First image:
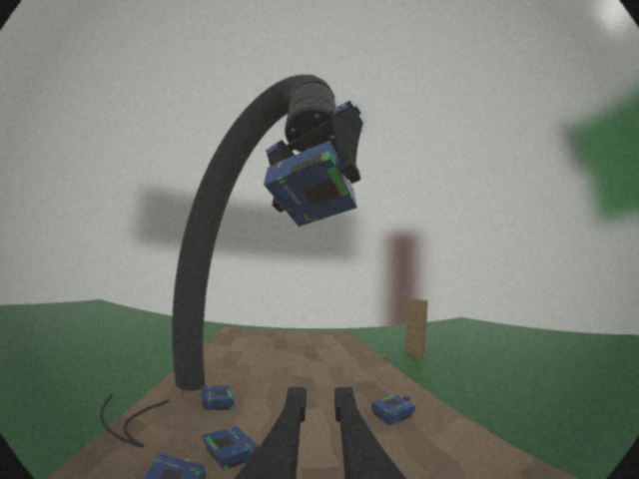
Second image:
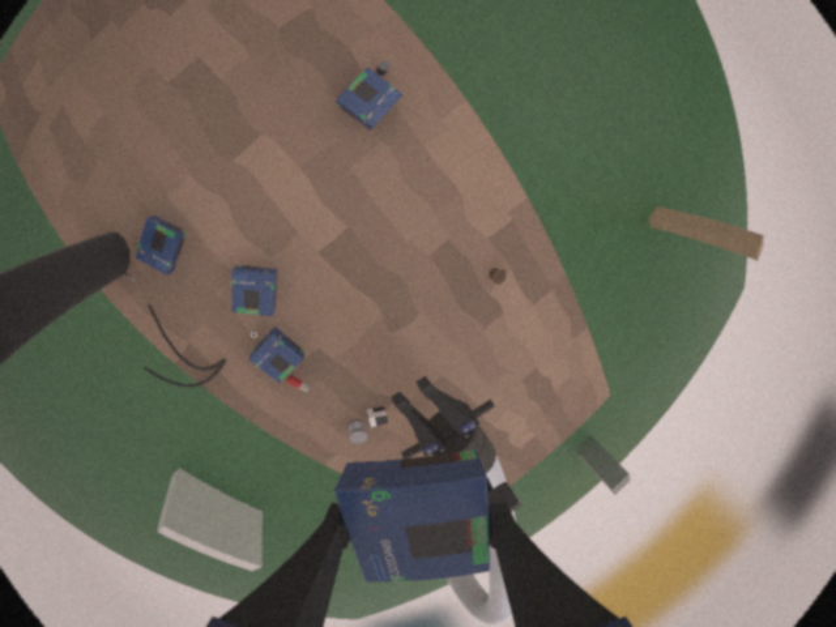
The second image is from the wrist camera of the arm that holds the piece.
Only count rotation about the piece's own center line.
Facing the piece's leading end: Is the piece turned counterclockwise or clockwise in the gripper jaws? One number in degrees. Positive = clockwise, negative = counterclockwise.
+8
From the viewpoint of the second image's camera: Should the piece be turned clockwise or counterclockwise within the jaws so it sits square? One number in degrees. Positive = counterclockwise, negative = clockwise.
-8
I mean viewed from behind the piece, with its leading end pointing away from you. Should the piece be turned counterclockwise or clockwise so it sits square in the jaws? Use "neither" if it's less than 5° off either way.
Clockwise
